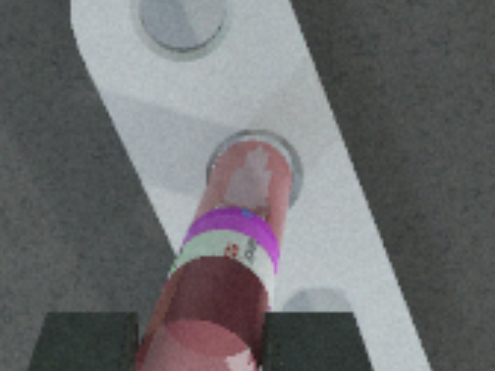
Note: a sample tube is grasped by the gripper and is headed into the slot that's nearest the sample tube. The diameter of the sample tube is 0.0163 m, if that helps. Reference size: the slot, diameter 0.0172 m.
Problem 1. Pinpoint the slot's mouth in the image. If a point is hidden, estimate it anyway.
[254, 177]
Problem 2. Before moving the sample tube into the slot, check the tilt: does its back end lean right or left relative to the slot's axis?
Left
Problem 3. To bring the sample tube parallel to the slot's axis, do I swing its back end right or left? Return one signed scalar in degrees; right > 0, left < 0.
7
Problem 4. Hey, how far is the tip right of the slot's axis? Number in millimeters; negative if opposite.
-0.4
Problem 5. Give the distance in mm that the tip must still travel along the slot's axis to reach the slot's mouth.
2.4 mm
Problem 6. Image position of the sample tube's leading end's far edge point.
[258, 211]
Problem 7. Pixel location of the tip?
[252, 178]
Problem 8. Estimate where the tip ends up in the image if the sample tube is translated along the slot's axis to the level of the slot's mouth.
[251, 174]
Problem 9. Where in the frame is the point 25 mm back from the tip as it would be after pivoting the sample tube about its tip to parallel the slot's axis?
[258, 214]
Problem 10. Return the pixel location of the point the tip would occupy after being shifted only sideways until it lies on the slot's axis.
[254, 180]
